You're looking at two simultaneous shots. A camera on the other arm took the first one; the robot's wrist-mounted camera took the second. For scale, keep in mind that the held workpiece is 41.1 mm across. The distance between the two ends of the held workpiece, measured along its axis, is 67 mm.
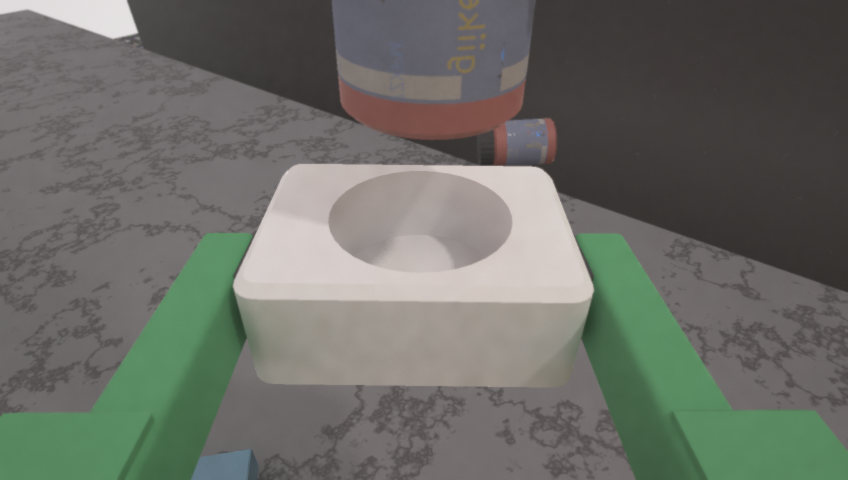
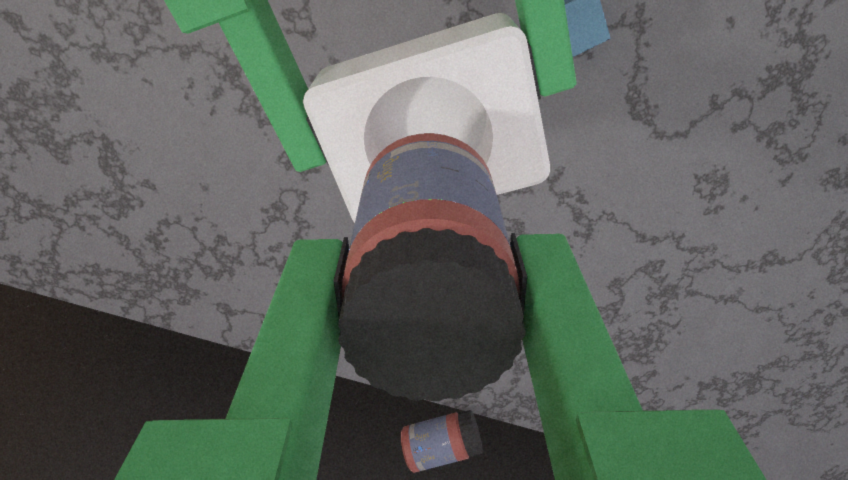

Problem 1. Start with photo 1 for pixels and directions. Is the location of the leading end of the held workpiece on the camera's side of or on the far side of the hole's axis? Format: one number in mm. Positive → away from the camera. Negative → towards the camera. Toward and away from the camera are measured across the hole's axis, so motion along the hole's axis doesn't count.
6.5
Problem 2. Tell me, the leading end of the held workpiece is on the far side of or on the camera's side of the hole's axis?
far side
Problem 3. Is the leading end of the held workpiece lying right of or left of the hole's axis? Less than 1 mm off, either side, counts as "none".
right
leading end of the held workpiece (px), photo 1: (431, 105)
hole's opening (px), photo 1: (420, 214)
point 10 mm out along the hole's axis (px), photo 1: (420, 179)
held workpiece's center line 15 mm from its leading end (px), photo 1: (432, 37)
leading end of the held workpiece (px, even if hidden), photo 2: (428, 192)
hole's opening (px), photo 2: (428, 142)
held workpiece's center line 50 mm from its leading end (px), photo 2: (430, 287)
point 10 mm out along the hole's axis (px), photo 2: (428, 153)
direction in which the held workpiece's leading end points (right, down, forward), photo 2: [0.00, -0.53, 0.85]
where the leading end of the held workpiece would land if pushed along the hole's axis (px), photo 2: (427, 160)
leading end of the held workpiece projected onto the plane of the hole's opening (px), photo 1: (429, 201)
